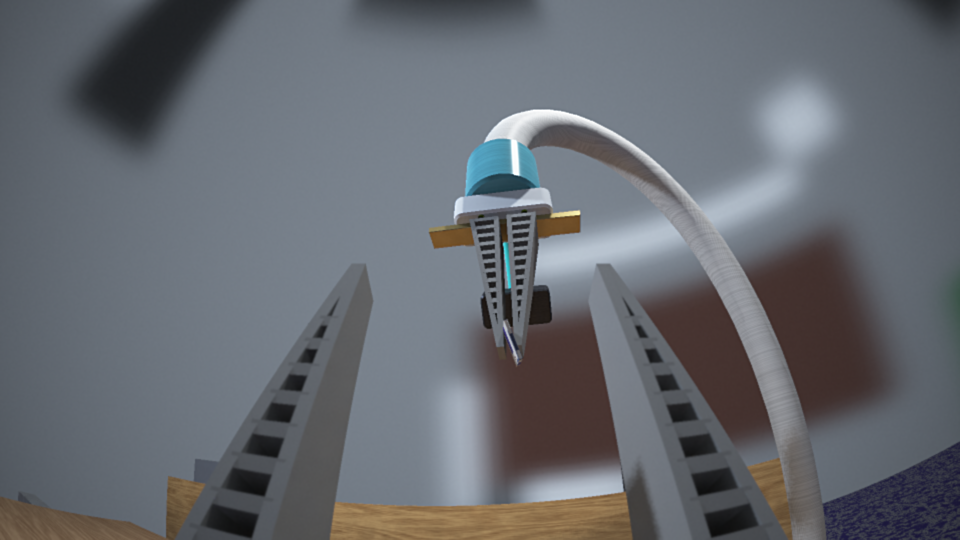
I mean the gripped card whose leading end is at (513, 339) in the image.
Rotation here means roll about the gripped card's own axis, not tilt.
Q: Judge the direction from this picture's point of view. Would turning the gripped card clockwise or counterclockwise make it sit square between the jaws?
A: clockwise
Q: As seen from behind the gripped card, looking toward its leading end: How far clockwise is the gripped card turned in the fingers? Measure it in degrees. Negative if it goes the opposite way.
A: 17
